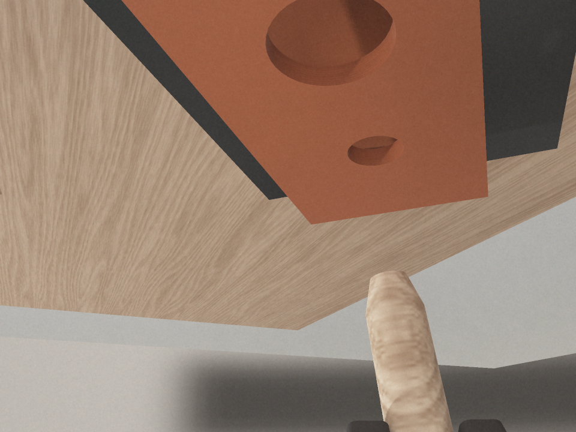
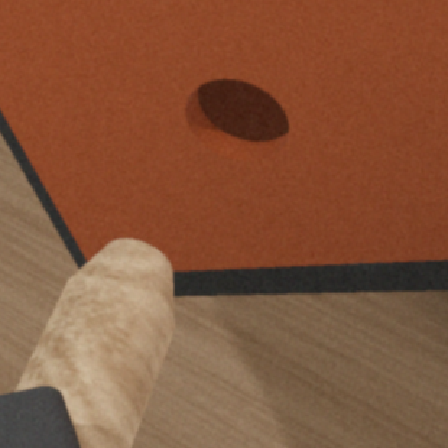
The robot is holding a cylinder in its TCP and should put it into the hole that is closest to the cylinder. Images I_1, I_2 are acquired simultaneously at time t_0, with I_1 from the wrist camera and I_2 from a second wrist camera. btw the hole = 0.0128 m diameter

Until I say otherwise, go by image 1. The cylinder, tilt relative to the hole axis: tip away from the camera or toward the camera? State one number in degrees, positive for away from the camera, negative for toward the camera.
3
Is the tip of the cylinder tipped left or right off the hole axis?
left
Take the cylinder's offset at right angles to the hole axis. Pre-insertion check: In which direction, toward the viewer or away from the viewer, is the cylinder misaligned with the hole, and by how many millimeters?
Away from the viewer, 1.7 mm
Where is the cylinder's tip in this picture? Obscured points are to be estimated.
[388, 277]
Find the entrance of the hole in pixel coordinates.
[375, 151]
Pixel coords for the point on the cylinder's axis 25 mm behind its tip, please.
[413, 404]
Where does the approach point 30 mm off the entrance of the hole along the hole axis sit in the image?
[387, 277]
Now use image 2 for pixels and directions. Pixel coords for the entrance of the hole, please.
[235, 120]
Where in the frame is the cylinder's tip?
[137, 263]
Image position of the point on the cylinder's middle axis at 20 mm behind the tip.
[77, 403]
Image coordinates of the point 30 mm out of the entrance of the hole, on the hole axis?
[150, 266]
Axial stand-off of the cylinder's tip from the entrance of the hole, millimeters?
29.5 mm
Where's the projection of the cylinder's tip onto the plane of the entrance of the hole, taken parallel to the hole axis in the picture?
[222, 122]
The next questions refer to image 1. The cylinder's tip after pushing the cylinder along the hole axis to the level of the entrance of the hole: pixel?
[376, 155]
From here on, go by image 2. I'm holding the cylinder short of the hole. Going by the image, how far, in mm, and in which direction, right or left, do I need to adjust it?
1.2 mm, right
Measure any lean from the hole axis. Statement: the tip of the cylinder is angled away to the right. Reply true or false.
false
